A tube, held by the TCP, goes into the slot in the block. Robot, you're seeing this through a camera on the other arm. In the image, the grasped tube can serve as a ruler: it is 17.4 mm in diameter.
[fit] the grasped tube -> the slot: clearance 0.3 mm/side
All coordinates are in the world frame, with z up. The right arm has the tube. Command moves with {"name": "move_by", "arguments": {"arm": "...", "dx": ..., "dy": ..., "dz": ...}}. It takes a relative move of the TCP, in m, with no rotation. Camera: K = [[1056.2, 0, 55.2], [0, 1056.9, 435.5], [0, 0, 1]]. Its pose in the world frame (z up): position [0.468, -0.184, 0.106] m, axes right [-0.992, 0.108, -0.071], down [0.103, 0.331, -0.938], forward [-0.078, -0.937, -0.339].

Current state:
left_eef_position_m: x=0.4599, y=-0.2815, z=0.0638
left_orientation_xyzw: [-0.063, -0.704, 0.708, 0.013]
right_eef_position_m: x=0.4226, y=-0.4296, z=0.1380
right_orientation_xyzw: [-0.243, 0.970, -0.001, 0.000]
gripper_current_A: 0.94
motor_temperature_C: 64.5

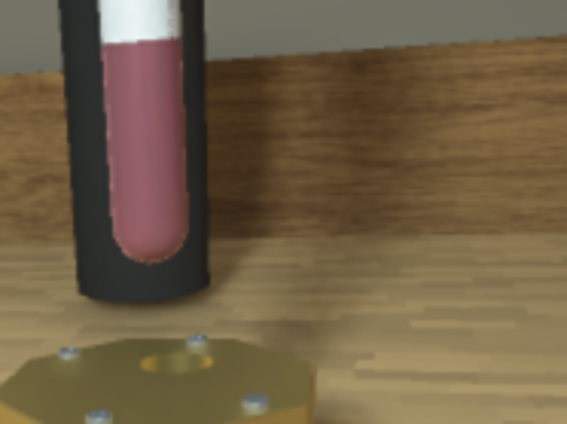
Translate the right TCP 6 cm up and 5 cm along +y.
{"name": "move_by", "arguments": {"arm": "right", "dx": 0.0000, "dy": 0.0500, "dz": 0.0600}}
